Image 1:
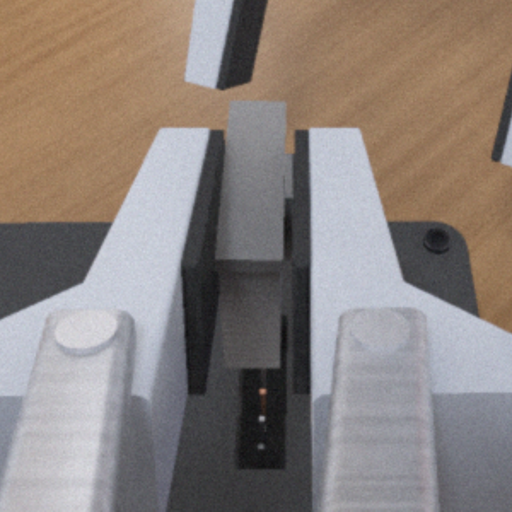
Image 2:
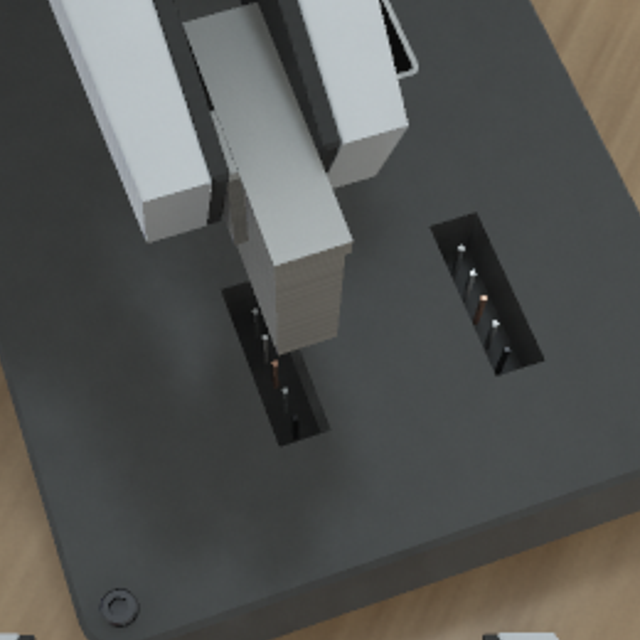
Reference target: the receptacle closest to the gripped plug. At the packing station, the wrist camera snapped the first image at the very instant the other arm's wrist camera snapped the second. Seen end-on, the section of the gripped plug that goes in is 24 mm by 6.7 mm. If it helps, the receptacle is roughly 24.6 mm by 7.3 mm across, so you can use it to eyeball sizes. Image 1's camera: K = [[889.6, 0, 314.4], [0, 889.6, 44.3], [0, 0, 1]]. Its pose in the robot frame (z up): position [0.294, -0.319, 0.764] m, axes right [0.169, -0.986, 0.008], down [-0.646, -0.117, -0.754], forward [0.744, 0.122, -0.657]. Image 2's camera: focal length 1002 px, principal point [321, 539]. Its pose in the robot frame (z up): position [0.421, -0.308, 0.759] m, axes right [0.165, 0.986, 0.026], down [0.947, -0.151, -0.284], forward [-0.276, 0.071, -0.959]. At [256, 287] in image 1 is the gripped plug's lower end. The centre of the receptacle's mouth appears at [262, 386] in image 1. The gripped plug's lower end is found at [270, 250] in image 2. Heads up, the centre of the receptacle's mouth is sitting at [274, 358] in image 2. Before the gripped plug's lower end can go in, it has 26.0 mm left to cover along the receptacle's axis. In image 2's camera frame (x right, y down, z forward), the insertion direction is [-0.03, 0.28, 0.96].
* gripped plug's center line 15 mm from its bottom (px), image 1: [254, 209]
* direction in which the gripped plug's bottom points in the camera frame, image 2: [-0.03, 0.22, 0.97]

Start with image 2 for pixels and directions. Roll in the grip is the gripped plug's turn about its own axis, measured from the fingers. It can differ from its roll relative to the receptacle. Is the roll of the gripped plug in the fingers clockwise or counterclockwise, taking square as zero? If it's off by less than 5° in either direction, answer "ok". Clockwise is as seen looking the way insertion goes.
ok
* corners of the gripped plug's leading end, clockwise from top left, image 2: [207, 166], [264, 149], [336, 337], [278, 356]
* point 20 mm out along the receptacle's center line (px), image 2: [271, 279]
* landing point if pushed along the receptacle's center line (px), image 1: [262, 386]
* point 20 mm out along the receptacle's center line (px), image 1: [258, 312]
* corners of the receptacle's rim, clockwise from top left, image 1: [242, 314], [287, 314], [285, 469], [233, 469]

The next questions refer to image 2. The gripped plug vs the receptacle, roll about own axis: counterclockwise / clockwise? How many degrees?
0.0°
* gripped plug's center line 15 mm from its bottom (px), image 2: [267, 171]
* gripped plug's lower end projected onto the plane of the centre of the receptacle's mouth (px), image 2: [275, 358]
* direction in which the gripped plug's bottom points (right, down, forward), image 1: [-0.03, 0.79, 0.61]
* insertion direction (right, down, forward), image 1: [-0.01, 0.75, 0.66]

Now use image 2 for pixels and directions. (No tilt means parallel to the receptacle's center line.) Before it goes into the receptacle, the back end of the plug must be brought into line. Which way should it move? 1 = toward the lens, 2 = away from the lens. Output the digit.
2

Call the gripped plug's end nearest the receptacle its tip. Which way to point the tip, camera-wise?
Toward the camera.
